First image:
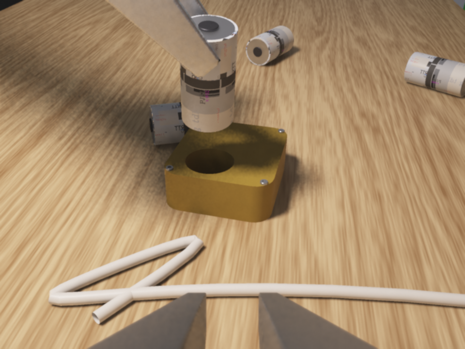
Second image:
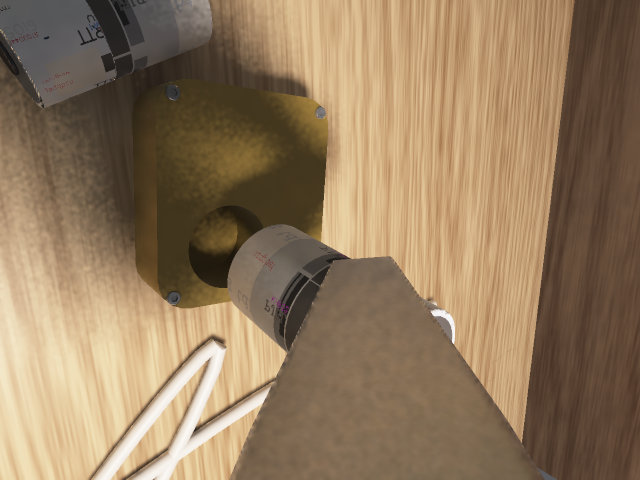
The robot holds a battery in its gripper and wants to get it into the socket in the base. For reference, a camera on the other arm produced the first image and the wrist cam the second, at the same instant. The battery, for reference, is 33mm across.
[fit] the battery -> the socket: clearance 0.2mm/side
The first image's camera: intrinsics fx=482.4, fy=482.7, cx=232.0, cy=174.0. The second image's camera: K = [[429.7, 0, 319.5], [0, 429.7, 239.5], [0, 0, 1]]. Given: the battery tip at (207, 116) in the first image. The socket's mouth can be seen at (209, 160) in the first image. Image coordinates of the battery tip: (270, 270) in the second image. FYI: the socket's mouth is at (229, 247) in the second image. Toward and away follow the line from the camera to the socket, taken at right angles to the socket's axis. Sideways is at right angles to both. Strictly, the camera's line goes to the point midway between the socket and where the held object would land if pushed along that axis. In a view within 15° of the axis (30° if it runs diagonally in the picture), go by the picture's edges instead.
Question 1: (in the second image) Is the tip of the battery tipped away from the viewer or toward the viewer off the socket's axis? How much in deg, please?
8° toward
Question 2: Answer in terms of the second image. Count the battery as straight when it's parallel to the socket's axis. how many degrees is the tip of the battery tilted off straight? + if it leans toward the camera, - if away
+8°
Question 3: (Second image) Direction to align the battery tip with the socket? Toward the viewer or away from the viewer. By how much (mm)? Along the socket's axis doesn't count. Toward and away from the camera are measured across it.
0.5 mm away
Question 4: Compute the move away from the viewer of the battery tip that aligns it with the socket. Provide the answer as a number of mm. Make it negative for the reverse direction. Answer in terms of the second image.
0.5
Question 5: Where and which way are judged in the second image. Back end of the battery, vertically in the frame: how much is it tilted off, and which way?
7°, down
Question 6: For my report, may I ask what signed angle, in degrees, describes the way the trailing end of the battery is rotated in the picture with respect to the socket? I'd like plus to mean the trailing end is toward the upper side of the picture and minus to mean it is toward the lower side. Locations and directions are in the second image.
-7°
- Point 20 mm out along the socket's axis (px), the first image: (209, 134)
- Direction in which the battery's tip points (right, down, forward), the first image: [-0.04, 0.73, 0.68]
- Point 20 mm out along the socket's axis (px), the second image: (254, 258)
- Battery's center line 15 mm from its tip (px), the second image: (297, 289)
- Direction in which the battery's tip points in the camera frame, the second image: [-0.64, -0.35, 0.69]
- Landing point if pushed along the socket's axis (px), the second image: (227, 249)
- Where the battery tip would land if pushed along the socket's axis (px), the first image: (207, 161)
